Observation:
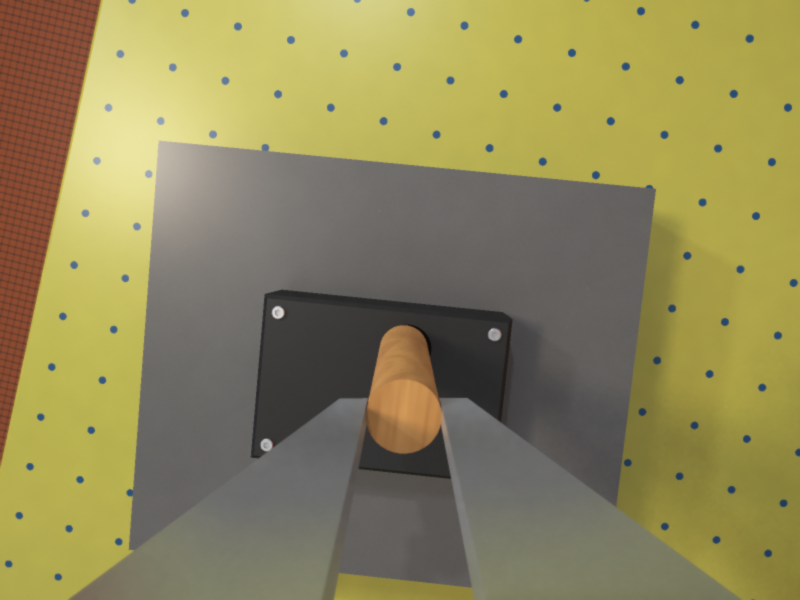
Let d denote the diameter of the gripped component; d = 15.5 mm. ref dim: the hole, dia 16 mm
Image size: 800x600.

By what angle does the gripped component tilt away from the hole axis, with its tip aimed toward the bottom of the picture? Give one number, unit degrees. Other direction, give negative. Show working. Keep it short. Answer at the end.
Tip at (403,348)
50 mm back along its center line: (403,382)
If it were straight, that would be at (398,376)
The difference has a component of 5.8 px toward the bottom of the picture
At about 3.94 px/mm, that's 5.8 / 3.94 = 1.5 mm
Its tail end leans asin(1.5 / 50) = 2° that way, so its tip points toward the top of the picture
Answer: -2
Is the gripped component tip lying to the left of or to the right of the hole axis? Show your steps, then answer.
Tip at (403,348), hole at (407,348)
Gap along the axis ≈ 0.5 mm
Pushed straight in, it lands at (403,348)
Its miss has a component of 3.4 px left
Scale that way ≈ 3.06 px/mm
Offset = 3.4 / 3.06 = 1.1 mm
Answer: Left
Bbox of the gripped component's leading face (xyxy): [379, 325, 427, 372]
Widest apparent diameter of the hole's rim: 49 px
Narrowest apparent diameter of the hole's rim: 48 px
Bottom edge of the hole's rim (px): (407,372)
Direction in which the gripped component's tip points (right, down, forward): [0.00, -0.10, 1.00]
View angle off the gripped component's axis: 10 degrees
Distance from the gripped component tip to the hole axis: 1.1 mm
